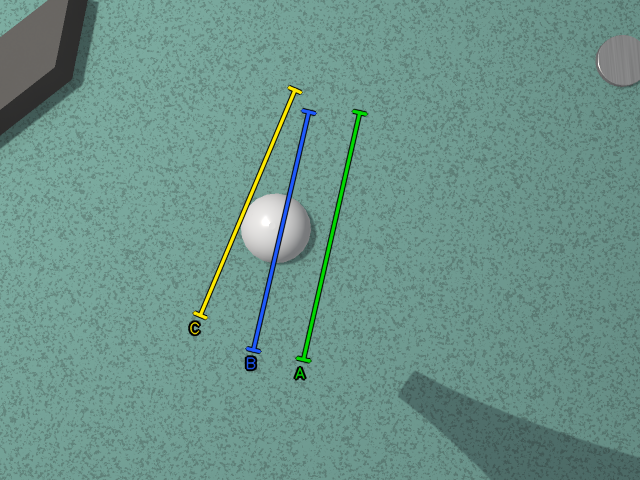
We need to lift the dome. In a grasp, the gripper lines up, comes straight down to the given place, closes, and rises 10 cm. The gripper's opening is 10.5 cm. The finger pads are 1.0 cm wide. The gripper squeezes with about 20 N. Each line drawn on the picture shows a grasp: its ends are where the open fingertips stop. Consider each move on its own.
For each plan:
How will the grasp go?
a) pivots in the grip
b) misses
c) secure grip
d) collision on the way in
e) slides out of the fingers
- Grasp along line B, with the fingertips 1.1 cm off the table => e
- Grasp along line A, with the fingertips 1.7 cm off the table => b
